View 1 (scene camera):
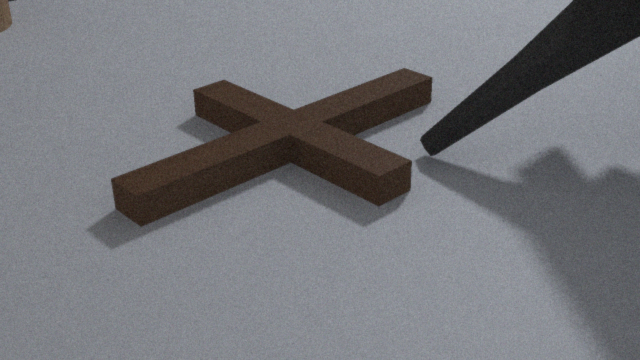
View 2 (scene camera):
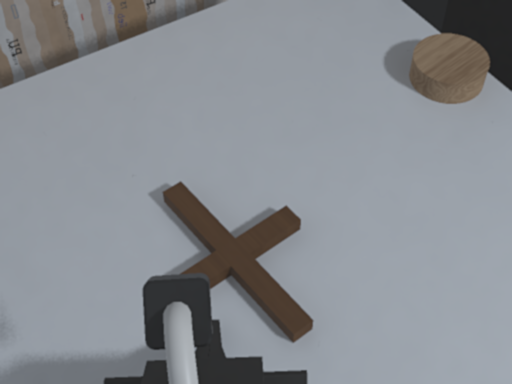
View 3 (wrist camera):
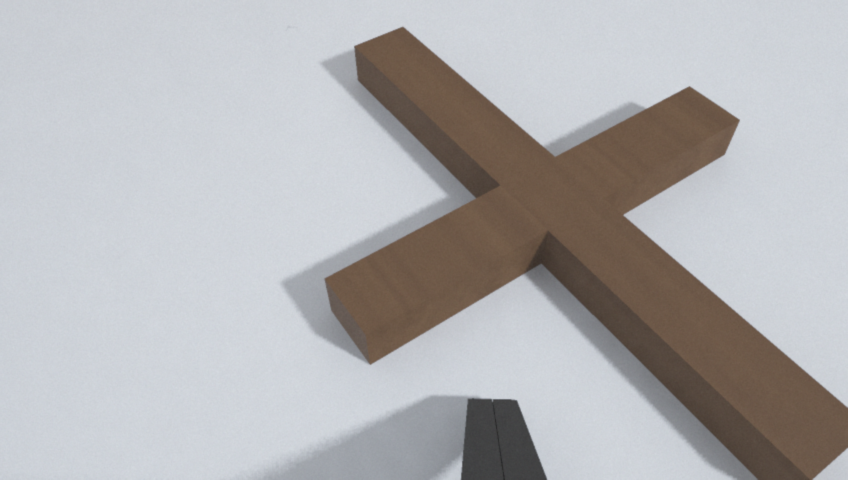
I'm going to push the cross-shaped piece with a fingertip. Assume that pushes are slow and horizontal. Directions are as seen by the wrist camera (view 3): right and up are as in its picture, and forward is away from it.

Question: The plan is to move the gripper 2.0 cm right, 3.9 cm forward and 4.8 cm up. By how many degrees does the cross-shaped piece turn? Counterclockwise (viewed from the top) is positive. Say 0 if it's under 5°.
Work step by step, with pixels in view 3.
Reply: The push goes from (491, 408) to (553, 193).
In view 3, it goes mostly up.
The center of mass is at (548, 209). Projected to the push's height, it's at (547, 214).
The push's line passes through the center of mass.
Pushing up, through the center of mass, slides it with almost no turn.
Answer: 0

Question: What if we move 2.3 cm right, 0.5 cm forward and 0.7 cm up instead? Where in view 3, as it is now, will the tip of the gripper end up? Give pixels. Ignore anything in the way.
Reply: (596, 372)
